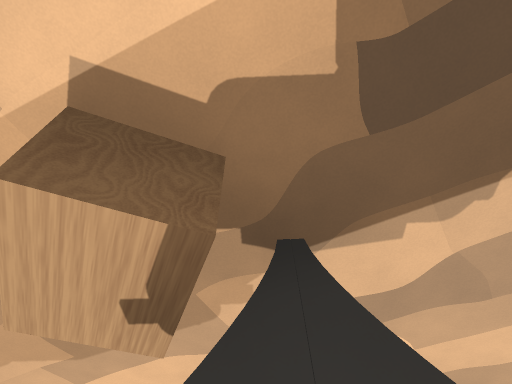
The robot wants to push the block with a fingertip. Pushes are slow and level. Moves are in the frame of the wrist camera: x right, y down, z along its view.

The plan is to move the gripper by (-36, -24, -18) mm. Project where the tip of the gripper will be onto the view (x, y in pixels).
(188, 194)

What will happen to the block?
It slides, and turns counterclockwise by about 25° (seen from above).
